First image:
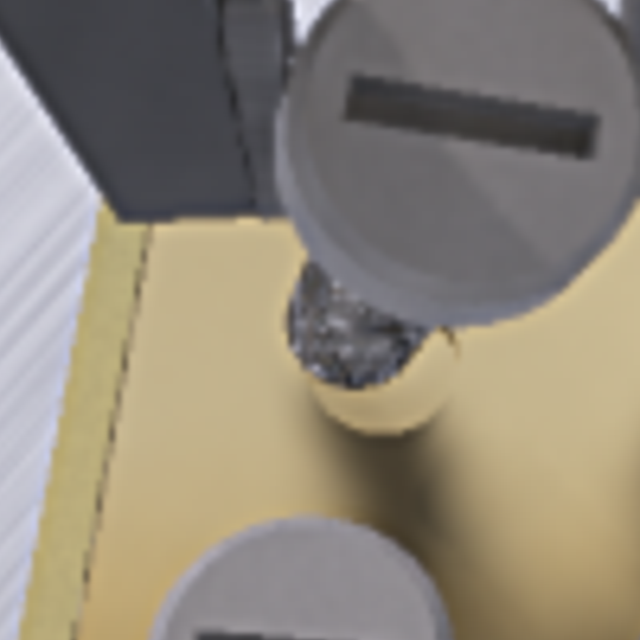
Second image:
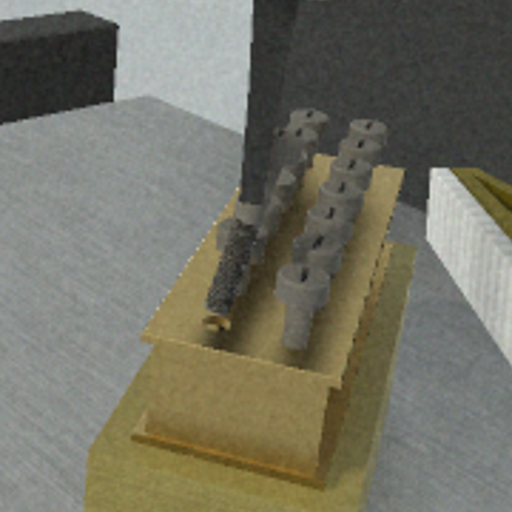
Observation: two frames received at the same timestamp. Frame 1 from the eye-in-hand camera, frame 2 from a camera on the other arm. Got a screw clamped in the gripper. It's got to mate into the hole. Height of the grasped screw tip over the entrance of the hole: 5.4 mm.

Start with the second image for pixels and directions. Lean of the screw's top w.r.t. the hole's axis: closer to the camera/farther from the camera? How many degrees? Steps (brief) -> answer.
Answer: If it were straight, the screw would be seen about 62° from end-on
It's seen about 69° from end-on
Its top leans 69 - 62 = 7° farther from the camera, so its lower end points closer to the camera
Answer: Farther, 7°
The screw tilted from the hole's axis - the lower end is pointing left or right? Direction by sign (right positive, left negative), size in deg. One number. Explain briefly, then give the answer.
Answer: Lower end at [216, 309]
50 mm back along its center line: [273, 152]
If it were straight, that would be at [234, 150]
The difference has a component of 38.9 px right
At about 3.59 px/mm, that's 38.9 / 3.59 = 10.8 mm
Its top leans asin(10.8 / 50) = 12° that way, so its lower end points left
Answer: -12
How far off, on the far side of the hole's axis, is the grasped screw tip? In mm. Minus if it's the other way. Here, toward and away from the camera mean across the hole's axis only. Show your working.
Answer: The second image: lower end at [216, 309], hole at [216, 323]
The first image: lower end at [353, 323], hole at [383, 361]
Let g be the gap along the axis, d the offset away from the second image's camera, and s the offset to the right in the second image
s ≈ -0.5 mm
In the second image it looks 4.0 mm out along the axis: 0.87 g + 0.49 d = 4.0
In the first image it looks -1.4 mm across the axis (right is positive): 1.0 d - 0.06 s = -1.4
Solving: g = 5.4 mm, d = -1.4 mm
Answer: -1.4
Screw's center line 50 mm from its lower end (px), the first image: [456, 147]
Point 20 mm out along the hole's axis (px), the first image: [367, 232]
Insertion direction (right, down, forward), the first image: [-0.08, 0.41, 0.91]
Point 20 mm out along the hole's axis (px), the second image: [223, 262]
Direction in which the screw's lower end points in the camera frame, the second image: [-0.30, 0.92, 0.25]
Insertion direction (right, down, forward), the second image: [-0.08, 0.93, 0.36]
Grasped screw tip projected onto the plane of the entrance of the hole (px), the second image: [214, 325]
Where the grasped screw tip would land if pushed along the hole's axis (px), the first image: [358, 355]
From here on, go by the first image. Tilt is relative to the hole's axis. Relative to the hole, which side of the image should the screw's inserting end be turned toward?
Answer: Right
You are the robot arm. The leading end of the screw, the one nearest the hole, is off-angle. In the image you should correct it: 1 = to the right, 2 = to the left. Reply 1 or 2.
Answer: 1
